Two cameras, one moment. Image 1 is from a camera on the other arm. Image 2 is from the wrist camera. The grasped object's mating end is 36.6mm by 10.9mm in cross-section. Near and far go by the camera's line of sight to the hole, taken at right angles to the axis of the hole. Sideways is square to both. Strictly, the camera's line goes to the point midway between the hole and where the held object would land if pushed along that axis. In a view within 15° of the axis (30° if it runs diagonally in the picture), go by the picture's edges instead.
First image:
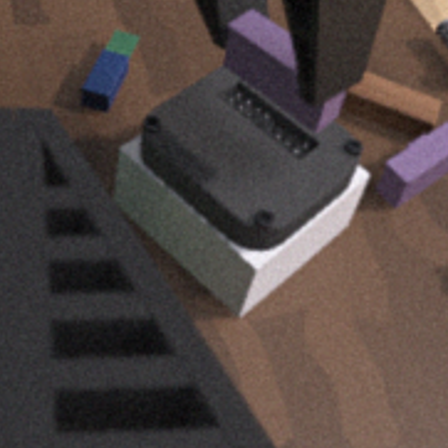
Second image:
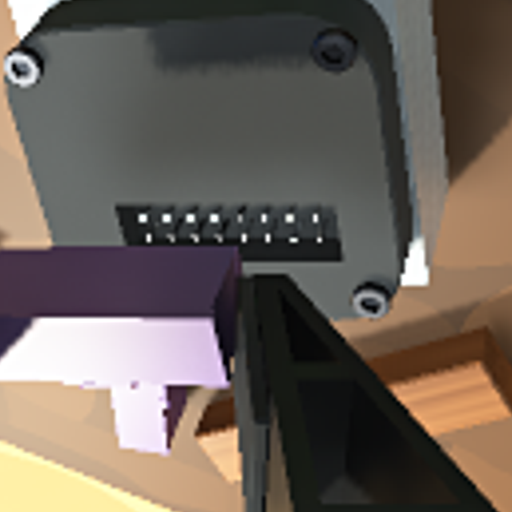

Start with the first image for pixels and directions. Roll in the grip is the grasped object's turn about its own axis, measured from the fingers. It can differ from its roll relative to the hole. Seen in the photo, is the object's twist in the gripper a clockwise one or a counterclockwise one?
It's a counterclockwise twist.
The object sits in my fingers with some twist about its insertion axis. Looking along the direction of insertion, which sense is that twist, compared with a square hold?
Counterclockwise
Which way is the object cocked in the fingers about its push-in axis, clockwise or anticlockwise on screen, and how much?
anticlockwise, 14°
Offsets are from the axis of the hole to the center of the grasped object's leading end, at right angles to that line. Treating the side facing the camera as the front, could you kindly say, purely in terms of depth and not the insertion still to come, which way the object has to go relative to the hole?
Toward the back
